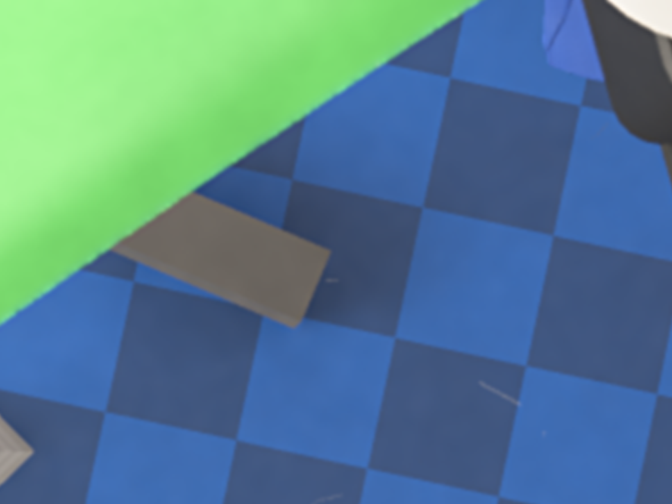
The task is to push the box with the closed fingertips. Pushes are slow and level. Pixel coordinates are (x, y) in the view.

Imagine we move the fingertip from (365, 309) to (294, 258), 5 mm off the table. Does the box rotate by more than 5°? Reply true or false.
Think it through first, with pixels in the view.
In the view, it goes mostly left.
The center of mass is at (215, 249).
The push's line passes above the center of mass.
Pushing left, above the center of mass, turns it counterclockwise.
Answer: true
